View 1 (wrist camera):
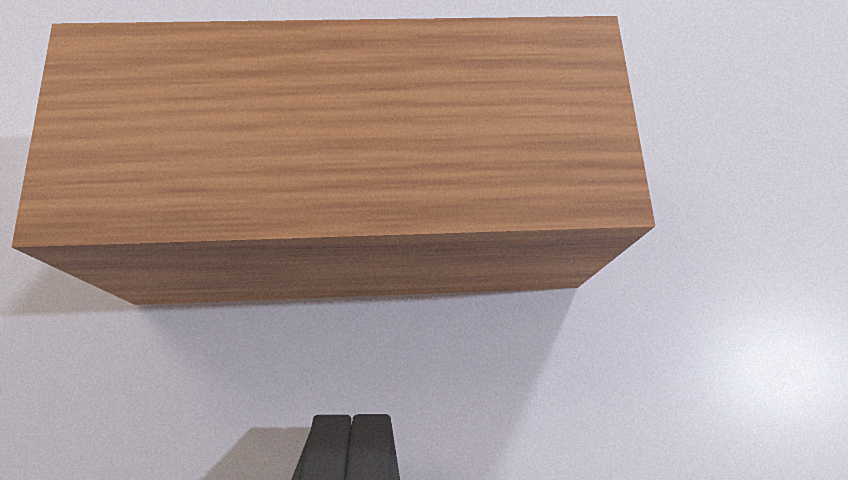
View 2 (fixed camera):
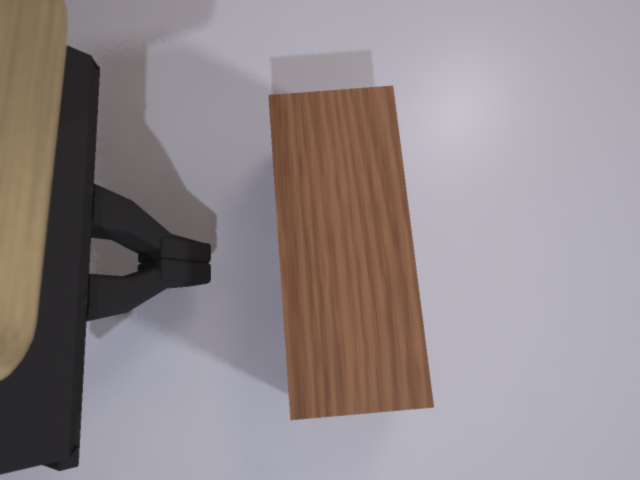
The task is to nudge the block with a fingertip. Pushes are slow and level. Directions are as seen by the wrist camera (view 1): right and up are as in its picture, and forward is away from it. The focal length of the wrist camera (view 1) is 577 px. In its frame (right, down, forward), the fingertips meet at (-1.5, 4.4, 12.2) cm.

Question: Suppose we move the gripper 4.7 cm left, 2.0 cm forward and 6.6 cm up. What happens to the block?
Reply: It slides, and turns clockwise by about 30° (seen from above).

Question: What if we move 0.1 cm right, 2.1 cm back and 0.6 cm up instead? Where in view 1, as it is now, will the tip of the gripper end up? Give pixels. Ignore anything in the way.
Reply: (341, 456)
